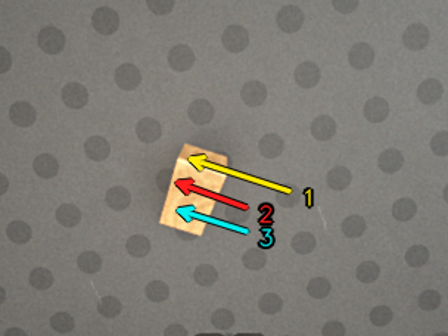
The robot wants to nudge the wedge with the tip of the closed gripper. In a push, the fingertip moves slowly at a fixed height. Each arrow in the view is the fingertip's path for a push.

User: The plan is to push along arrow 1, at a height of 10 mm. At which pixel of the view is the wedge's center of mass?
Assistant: [195, 184]

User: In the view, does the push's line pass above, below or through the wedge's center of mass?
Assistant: Above it

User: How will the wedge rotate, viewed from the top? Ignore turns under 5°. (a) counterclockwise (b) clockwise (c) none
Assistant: a
